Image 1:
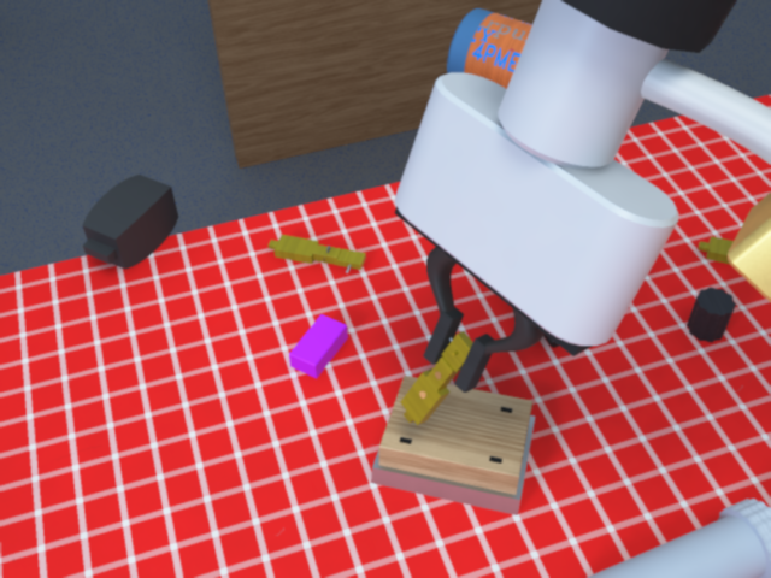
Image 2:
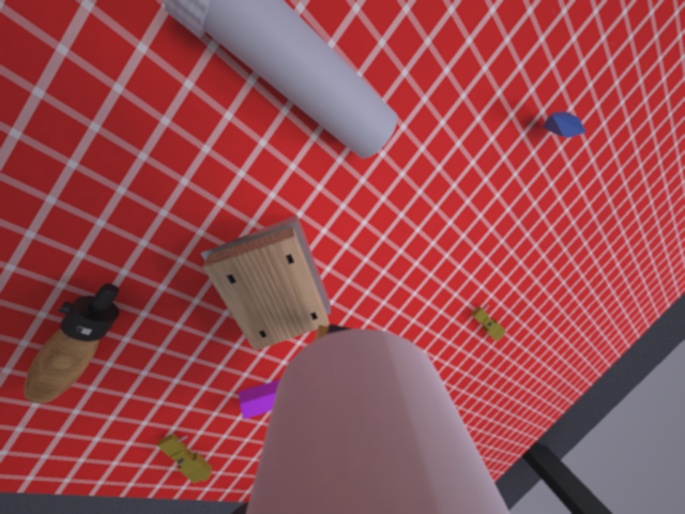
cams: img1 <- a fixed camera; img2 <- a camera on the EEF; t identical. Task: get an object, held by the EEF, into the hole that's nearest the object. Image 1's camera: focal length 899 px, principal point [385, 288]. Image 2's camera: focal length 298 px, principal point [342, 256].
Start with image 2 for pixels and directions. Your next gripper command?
Tilt the object's rear end 3 deg right and 23 deg away from the camera, pivoting on its leading end. Roll it 34 deg counterclockwise, as seen from its rear end. Move the object 2 mm left and 1 mm away from the camera. Then guide it straight in.

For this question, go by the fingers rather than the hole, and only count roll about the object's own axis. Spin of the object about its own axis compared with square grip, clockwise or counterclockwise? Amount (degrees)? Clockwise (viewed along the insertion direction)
Can't tell exactly from this view: probably between 13 deg clockwise and 18 deg counterclockwise. I'd look again from closer, or from another side.

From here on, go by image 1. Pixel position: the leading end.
[408, 418]

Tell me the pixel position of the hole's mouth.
[405, 440]

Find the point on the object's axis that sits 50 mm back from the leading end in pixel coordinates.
[458, 353]

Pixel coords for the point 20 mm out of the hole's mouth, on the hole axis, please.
[407, 411]

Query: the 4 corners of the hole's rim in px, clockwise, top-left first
[400, 437], [412, 439], [410, 444], [399, 441]

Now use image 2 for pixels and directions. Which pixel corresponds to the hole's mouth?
[314, 316]

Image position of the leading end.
[320, 333]

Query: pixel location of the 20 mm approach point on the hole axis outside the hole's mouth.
[318, 339]

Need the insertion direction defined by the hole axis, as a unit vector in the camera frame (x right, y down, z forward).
[-0.20, -0.47, 0.86]

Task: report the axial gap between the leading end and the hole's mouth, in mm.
18 mm

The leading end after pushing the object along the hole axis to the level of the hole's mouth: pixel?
[316, 313]

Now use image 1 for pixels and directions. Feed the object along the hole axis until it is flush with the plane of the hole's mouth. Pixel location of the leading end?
[406, 444]
